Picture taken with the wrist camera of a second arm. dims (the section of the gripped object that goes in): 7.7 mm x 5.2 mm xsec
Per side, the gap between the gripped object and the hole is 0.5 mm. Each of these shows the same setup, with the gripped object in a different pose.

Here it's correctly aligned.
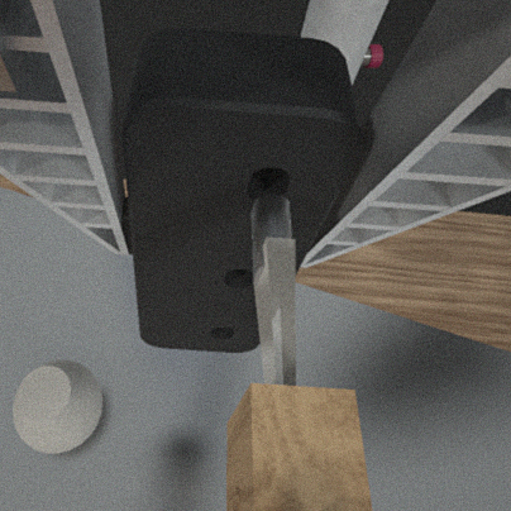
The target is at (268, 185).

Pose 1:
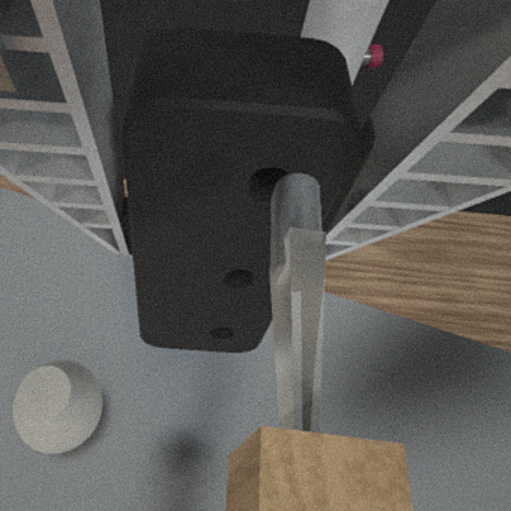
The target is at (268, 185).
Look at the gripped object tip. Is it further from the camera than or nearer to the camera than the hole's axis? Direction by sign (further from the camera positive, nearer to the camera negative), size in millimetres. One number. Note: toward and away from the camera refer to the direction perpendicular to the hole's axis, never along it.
-12
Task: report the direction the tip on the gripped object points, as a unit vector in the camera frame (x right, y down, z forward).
[0.11, -0.83, 0.55]

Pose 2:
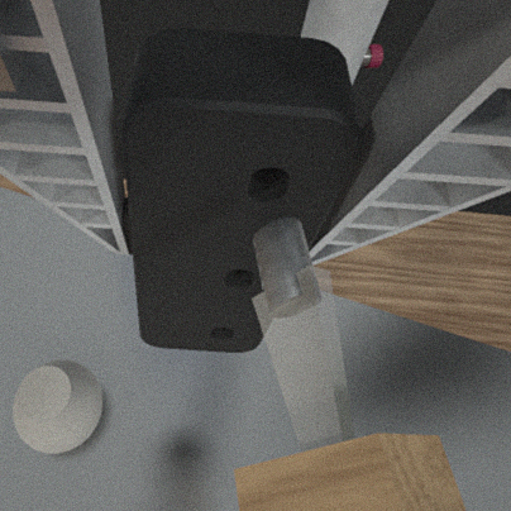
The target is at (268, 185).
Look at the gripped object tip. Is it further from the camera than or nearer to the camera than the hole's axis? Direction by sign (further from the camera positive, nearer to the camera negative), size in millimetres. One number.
-1
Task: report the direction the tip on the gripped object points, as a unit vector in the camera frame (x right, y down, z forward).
[-0.10, -0.81, 0.57]

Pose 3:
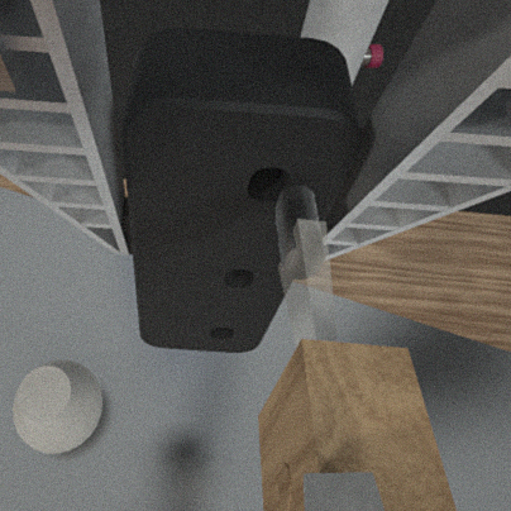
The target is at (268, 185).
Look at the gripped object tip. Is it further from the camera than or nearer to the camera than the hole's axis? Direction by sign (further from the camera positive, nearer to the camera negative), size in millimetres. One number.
+1
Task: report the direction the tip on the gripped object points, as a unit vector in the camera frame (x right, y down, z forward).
[0.04, -0.72, 0.69]

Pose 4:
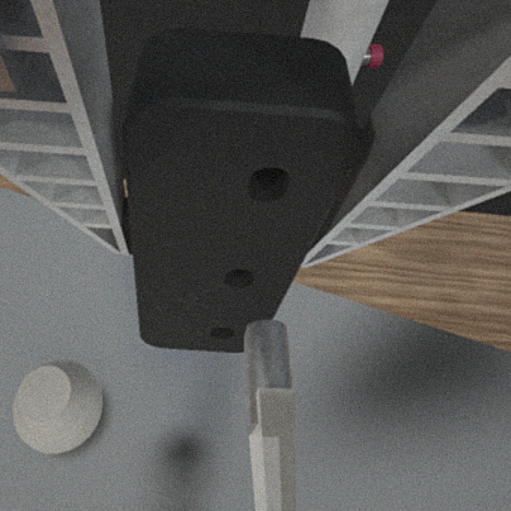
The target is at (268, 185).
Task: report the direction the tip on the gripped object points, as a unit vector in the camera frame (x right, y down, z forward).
[0.04, -0.80, 0.60]
